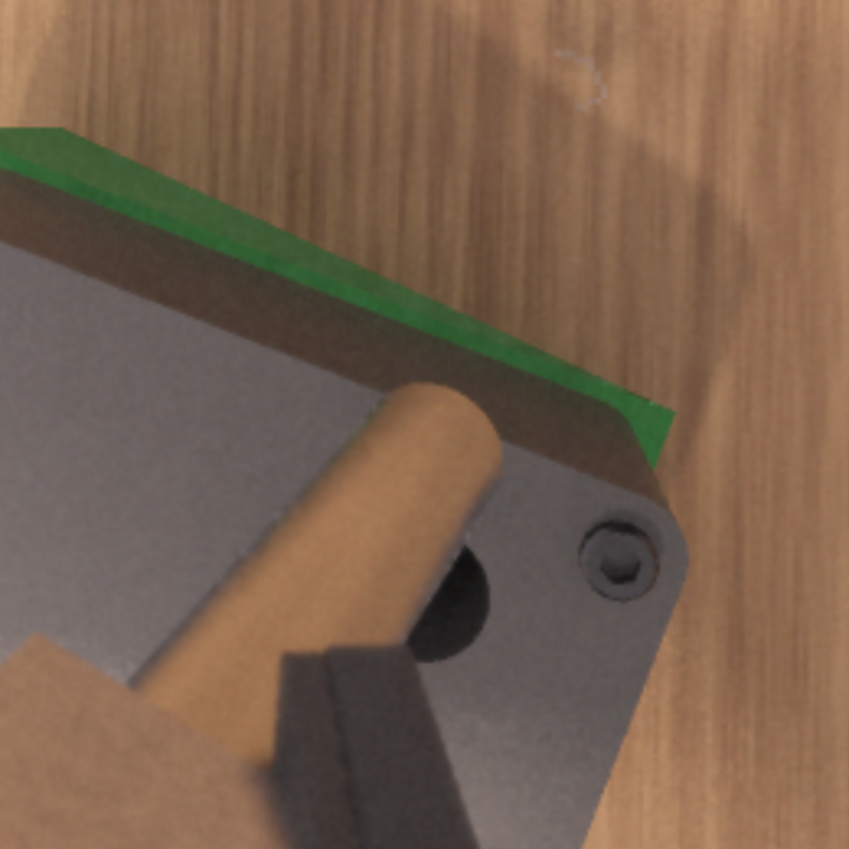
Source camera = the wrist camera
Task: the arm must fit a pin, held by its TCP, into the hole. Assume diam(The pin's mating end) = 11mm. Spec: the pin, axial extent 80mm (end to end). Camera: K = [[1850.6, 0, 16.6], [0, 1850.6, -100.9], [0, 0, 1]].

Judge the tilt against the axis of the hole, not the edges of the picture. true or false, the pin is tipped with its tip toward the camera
true
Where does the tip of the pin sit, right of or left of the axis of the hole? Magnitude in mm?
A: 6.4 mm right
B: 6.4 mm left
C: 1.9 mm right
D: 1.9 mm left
C
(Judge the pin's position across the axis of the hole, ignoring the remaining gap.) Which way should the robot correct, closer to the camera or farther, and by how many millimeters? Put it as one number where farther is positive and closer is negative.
+15.2 mm
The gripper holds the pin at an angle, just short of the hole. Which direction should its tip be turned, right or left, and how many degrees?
Left, 16 degrees
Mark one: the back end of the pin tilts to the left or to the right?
left
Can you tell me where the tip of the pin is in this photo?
(431, 453)
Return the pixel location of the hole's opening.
(419, 593)
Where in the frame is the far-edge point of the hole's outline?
(424, 662)
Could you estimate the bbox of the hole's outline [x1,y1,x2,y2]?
[349, 525, 490, 662]
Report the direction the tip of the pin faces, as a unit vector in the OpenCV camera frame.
[0.45, -0.07, 0.89]
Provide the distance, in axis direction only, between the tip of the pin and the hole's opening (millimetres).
11.6 mm
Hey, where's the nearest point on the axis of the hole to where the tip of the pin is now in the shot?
(422, 650)
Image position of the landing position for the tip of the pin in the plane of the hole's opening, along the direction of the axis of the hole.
(427, 411)
